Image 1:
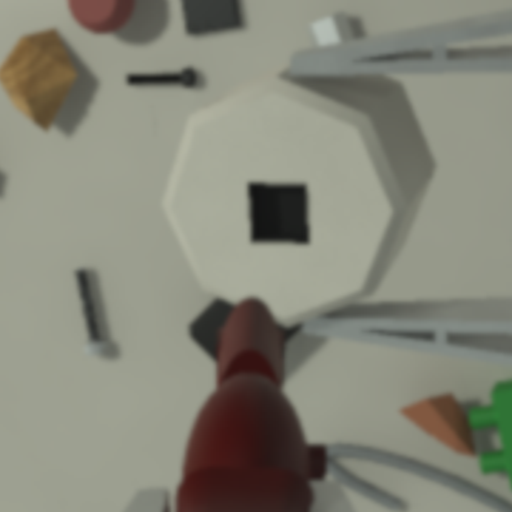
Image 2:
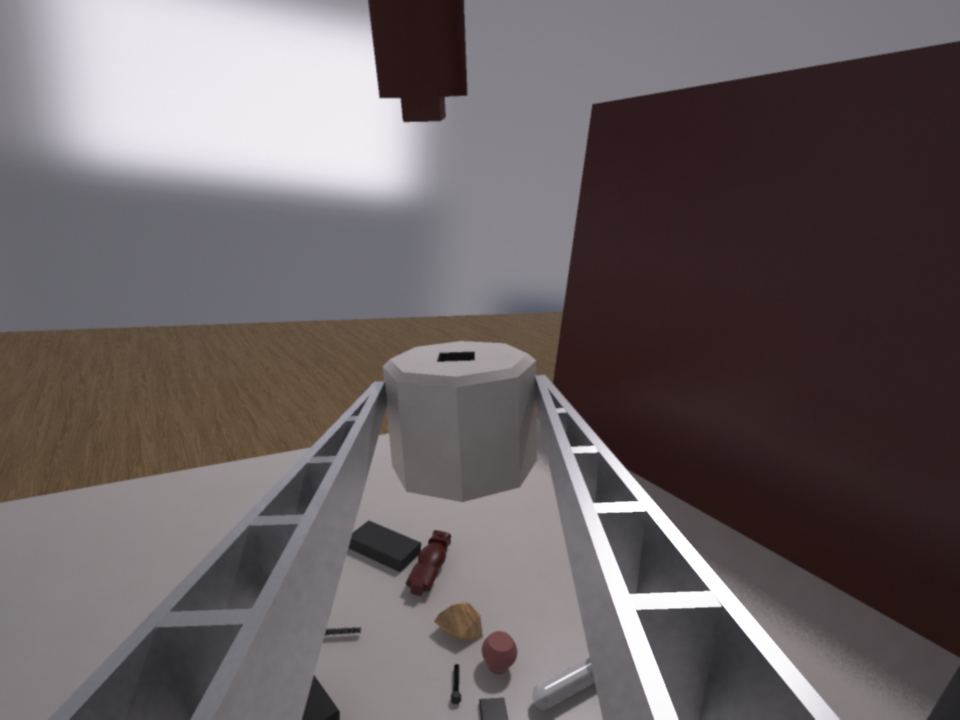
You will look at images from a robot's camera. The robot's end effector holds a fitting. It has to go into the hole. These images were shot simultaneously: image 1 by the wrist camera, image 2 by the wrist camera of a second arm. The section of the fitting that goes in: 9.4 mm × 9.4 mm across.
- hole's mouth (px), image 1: (278, 213)
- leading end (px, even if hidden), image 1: (250, 358)
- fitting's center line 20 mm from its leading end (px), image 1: (248, 410)
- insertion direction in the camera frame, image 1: [0.25, -0.41, 0.88]
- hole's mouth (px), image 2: (456, 356)
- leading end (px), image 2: (425, 120)
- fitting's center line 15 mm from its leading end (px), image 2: (419, 49)
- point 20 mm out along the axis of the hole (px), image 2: (453, 291)
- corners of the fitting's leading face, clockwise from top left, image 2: (403, 122), (410, 119), (445, 118), (440, 121)
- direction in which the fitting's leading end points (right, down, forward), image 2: [0.03, 0.86, 0.50]
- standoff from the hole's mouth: 6.47 cm
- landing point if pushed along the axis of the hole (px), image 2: (440, 368)
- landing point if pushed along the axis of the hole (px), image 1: (345, 236)
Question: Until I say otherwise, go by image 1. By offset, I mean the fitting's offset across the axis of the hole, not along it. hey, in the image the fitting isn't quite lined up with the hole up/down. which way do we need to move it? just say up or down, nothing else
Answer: up
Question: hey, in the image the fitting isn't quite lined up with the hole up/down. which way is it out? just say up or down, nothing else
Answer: down
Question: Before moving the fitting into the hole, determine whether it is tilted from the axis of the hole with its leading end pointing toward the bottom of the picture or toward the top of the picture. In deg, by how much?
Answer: 1° down
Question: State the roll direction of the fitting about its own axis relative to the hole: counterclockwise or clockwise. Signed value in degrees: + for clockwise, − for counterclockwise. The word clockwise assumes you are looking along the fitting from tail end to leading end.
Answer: +5
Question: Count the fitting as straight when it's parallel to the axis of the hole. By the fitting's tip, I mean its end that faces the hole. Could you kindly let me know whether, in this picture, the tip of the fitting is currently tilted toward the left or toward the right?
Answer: The tip is tilted toward the left.
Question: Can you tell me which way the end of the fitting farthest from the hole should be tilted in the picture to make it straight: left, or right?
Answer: Left
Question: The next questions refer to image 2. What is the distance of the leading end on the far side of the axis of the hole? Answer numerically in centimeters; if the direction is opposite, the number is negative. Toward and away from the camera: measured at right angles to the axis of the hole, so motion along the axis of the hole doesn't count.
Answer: -1.23
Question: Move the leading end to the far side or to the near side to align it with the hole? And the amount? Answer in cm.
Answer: 1.23 cm to the far side
